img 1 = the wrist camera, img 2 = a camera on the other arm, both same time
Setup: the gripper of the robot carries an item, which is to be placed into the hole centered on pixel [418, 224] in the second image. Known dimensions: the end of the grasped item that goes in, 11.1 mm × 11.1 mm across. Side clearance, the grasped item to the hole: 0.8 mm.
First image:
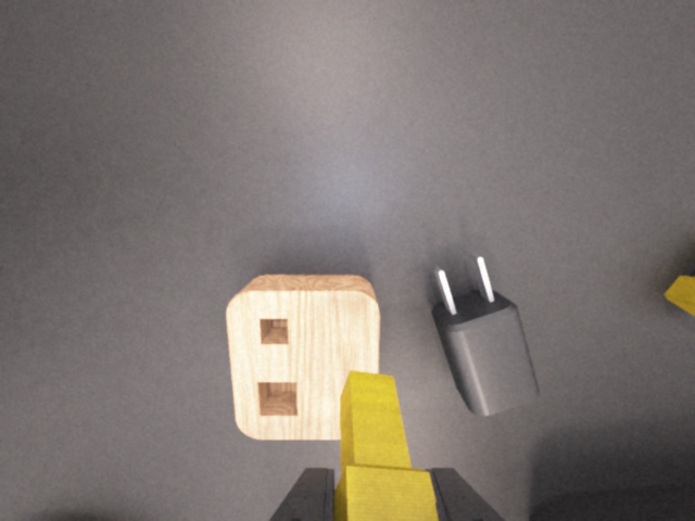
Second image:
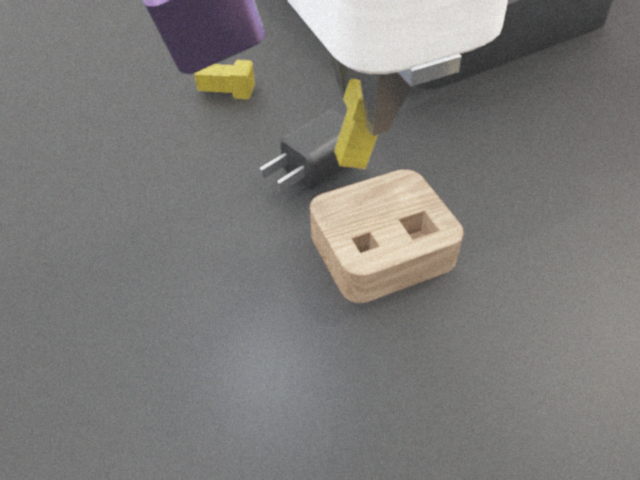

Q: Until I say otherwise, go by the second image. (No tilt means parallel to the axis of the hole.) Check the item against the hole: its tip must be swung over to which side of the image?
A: Right
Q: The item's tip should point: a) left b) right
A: b
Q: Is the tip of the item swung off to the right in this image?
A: No.
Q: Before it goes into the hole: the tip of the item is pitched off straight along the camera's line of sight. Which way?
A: Toward the lens
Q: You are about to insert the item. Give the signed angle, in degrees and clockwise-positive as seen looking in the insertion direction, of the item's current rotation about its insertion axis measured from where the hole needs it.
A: +13°
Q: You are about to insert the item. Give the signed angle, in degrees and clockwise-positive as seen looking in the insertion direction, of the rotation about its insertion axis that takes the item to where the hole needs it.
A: -13°
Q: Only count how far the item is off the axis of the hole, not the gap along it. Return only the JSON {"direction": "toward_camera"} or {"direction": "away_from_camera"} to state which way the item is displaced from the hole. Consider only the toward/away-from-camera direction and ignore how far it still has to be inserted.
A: {"direction": "away_from_camera"}
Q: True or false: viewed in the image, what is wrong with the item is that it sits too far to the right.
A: False
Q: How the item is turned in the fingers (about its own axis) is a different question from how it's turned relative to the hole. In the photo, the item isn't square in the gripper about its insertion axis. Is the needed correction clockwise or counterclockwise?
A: Counterclockwise
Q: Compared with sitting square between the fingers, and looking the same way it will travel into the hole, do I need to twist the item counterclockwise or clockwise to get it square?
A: counterclockwise
